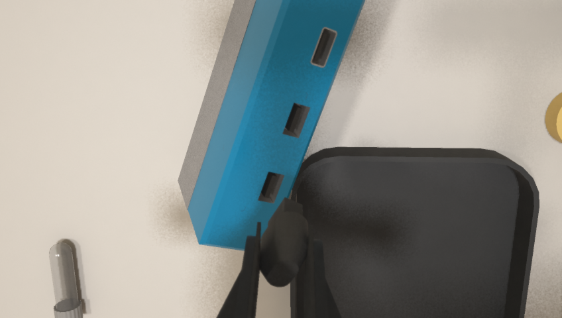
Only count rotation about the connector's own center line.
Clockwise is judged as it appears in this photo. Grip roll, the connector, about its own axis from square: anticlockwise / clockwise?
clockwise
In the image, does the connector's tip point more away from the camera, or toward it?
away
